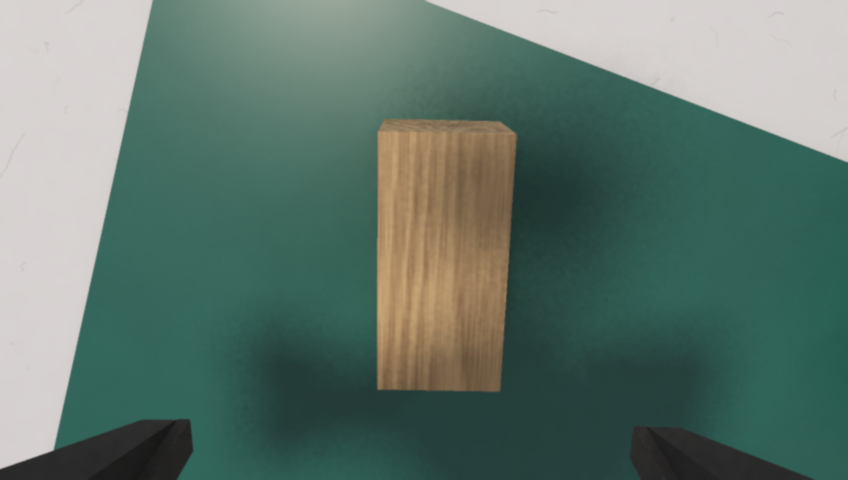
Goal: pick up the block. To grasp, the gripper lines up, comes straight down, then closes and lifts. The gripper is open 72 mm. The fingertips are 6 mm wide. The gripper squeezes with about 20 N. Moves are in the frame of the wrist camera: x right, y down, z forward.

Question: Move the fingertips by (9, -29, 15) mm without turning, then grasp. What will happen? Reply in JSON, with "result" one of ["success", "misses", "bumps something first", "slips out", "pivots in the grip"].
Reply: {"result": "misses"}
